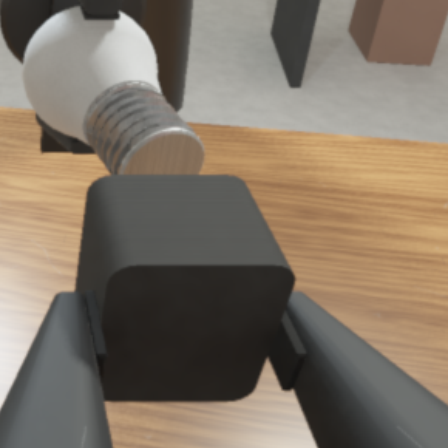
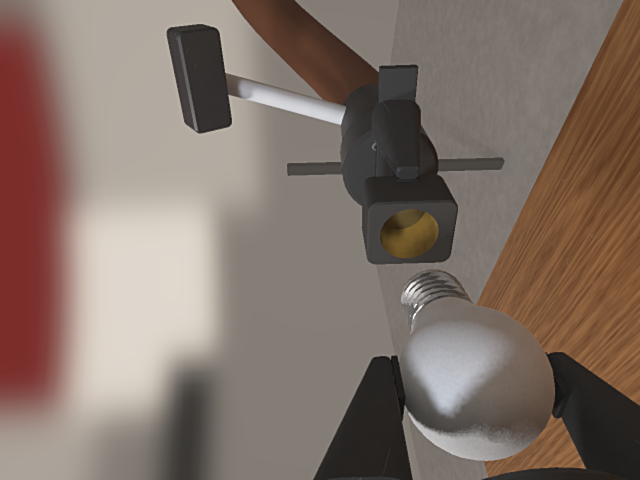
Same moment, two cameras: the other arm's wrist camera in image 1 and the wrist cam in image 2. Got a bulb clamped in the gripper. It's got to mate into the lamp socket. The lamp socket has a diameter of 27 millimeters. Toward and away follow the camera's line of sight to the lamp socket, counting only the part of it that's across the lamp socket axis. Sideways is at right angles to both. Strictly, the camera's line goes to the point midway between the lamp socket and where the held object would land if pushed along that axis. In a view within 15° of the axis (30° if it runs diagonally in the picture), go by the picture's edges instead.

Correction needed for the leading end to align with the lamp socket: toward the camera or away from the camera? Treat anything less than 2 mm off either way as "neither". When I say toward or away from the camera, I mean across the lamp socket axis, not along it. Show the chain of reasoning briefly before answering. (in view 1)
View 1: leading end at [163, 169], lamp socket at [155, 239]
View 2: leading end at [431, 296], lamp socket at [409, 234]
Let g be the gap along the axis, d the offset away from view 1's camera, and s the offset to the right in view 1
s ≈ 7.6 mm
In view 1 it looks 17.2 mm out along the axis: 0.71 g - 0.7 d + 0.02 s = 17.2
In view 2 it looks 27.1 mm out along the axis: 0.57 g + 0.55 d + 0.61 s = 27.1
Solving: g = 31.8 mm, d = 7.9 mm
Answer: toward
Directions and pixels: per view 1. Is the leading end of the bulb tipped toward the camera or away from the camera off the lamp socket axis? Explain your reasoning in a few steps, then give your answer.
Leading end at [163, 169]
50 mm back along its center line: [93, 78]
If it were straight, that would be at [127, 77]
The difference has a component of 12.7 px toward the camera
At about 2.58 px/mm, that's 12.7 / 2.58 = 4.9 mm
Its rear end leans asin(4.9 / 50) = 6° that way, so its leading end points away from the camera
Answer: away
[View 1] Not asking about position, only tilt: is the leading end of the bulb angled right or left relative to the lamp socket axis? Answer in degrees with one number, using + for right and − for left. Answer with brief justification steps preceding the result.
Leading end at [163, 169]
50 mm back along its center line: [93, 78]
If it were straight, that would be at [127, 77]
The difference has a component of 32.9 px left
At about 3.11 px/mm, that's 32.9 / 3.11 = 10.6 mm
Its rear end leans asin(10.6 / 50) = 12° that way, so its leading end points right
Answer: 12
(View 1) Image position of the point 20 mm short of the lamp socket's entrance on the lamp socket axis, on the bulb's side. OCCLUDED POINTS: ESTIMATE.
[137, 184]
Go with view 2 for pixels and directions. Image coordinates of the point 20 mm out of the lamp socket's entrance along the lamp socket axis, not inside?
[417, 260]
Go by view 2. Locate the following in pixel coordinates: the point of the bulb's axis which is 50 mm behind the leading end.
[468, 370]
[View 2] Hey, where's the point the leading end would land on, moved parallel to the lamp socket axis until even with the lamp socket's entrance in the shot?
[416, 252]
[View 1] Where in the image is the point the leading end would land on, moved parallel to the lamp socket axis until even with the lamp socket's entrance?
[196, 253]
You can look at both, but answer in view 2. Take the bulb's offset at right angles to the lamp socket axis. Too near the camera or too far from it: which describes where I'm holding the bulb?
Too far from it.
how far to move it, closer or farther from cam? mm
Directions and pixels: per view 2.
closer, 11.0 mm
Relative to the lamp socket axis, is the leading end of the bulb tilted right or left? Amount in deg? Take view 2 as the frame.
left, 4°
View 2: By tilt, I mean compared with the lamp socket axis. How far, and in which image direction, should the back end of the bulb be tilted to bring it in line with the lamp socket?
4° to the left
